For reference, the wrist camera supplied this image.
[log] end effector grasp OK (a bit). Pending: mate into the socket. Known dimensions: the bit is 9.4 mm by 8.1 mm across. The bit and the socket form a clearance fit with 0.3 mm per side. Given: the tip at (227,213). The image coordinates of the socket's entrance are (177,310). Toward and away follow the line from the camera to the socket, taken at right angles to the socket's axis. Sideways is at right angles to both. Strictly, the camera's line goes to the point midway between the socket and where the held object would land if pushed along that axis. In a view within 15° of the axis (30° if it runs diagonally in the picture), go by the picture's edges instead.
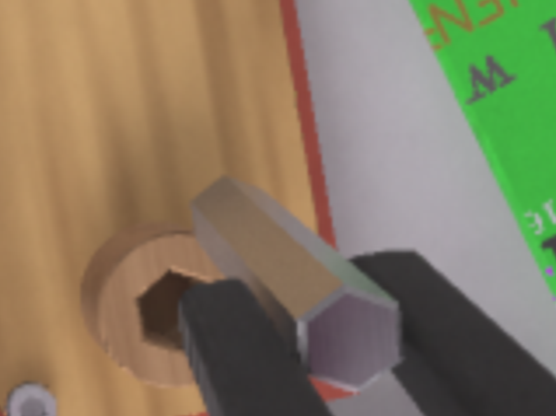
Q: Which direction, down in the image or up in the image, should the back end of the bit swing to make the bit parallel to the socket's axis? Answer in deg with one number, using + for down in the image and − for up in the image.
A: -7
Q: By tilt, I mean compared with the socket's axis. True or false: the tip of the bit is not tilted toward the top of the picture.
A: False
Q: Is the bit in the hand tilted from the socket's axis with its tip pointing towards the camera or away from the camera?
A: Away
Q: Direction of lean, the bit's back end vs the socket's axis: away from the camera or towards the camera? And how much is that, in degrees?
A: 2° towards
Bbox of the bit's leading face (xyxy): [195, 181, 260, 246]
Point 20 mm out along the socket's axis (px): (223,339)
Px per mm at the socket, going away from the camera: 8.2
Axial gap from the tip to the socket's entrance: 0.42 cm
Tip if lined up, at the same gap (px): (186,316)
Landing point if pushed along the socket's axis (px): (217,210)
